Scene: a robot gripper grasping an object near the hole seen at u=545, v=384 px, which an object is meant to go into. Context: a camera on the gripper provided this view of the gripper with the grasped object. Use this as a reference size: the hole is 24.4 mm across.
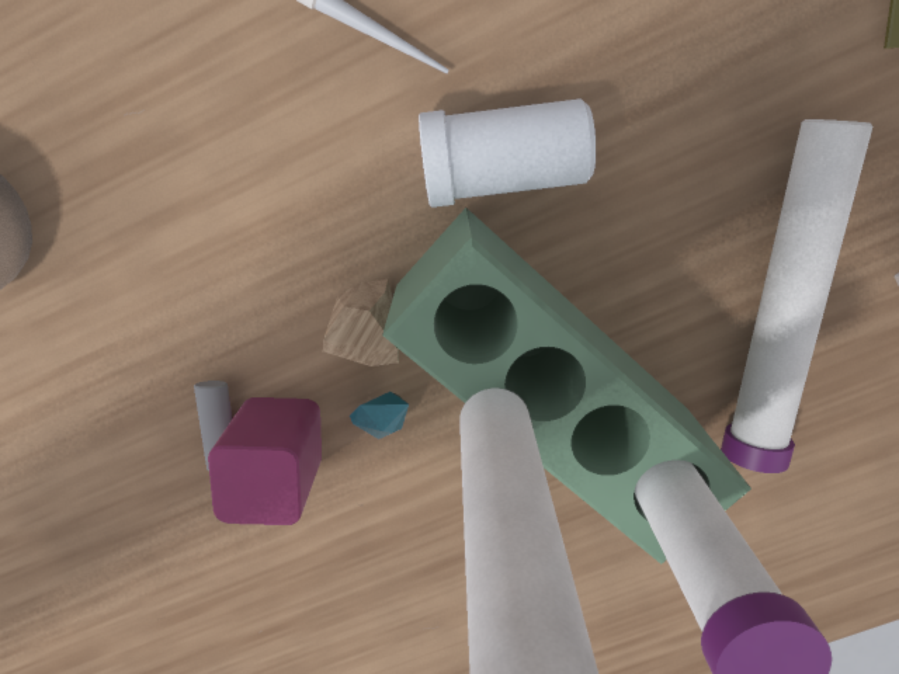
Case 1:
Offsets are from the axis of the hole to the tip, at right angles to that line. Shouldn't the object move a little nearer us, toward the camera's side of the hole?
Yes
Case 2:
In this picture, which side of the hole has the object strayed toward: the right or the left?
It has strayed toward the left.
